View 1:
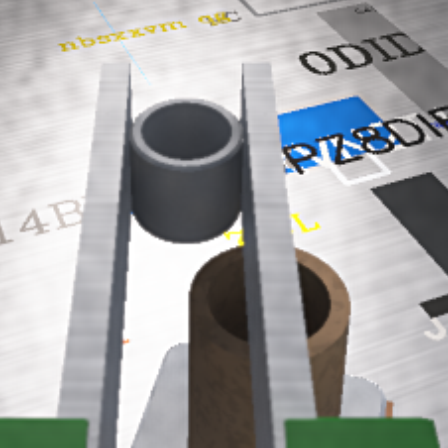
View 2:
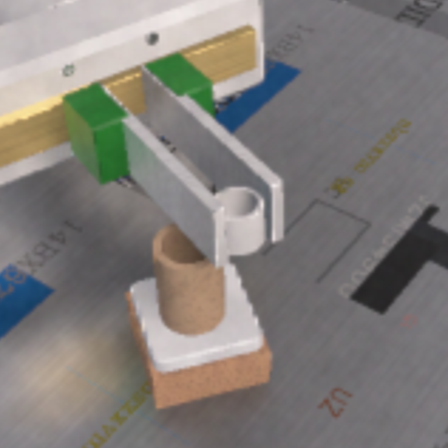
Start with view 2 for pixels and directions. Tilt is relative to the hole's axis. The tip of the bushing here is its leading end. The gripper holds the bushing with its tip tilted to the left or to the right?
The tip is tilted to the right.
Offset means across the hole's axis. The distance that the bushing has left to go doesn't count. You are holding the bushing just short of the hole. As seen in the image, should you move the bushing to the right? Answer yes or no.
No
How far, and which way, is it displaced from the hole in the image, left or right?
16 mm right
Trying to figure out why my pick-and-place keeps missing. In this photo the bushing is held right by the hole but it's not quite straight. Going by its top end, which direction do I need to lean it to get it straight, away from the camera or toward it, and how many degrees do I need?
Toward the camera, 3°
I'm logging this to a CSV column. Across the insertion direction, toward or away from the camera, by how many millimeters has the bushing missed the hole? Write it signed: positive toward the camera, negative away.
5
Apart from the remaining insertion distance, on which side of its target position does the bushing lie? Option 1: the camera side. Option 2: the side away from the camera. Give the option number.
1
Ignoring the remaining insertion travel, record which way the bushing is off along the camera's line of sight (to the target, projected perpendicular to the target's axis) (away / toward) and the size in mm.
Toward, 5 mm
